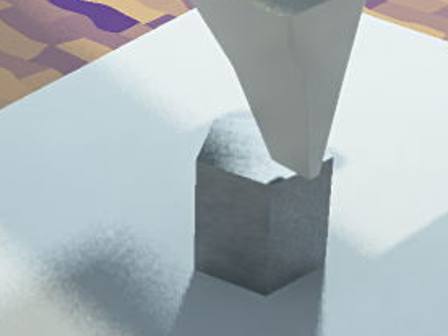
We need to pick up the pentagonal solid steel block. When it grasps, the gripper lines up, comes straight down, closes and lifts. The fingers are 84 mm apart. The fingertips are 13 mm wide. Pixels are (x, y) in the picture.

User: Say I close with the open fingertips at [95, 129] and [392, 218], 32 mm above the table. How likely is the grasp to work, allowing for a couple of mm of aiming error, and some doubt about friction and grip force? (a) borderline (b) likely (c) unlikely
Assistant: a
